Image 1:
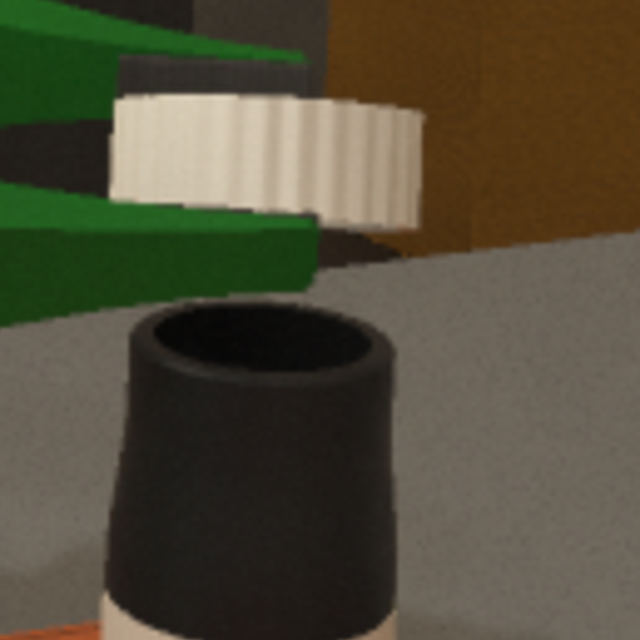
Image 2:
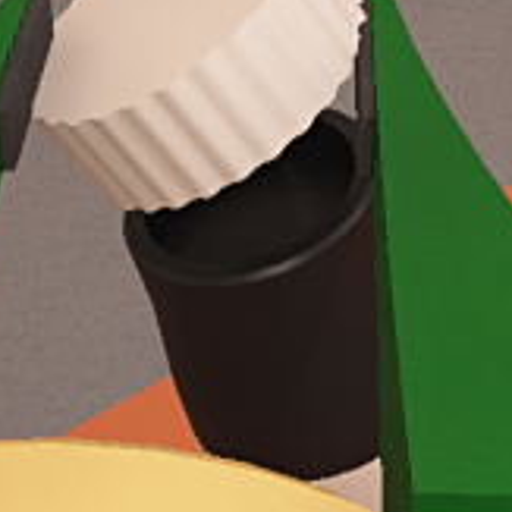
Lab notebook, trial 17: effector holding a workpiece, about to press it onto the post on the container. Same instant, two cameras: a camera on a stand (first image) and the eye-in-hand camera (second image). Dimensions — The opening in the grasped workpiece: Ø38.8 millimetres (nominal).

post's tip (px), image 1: (262, 337)
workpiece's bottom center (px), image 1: (263, 221)
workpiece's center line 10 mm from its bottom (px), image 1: (266, 150)
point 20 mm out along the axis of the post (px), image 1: (269, 200)
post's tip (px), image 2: (248, 183)
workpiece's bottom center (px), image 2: (228, 86)
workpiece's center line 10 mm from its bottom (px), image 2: (185, 33)
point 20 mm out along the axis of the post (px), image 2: (206, 70)
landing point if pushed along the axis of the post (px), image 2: (263, 184)
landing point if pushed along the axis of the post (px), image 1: (256, 341)

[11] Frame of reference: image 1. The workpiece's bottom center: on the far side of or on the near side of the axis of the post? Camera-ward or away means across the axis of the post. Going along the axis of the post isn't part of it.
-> near side

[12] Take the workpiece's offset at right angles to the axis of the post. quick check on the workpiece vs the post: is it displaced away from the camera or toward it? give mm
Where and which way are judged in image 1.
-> toward the camera, 2.3 mm

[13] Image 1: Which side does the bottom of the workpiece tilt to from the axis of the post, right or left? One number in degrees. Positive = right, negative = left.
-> 1

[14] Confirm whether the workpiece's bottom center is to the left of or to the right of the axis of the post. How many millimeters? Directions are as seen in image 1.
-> 0.8 mm left

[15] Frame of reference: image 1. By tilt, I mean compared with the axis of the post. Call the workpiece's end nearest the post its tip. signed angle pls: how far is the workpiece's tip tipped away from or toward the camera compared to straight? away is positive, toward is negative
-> -17°

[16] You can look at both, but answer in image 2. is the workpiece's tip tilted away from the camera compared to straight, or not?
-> no

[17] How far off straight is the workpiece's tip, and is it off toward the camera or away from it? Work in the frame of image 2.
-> 5°, toward the camera
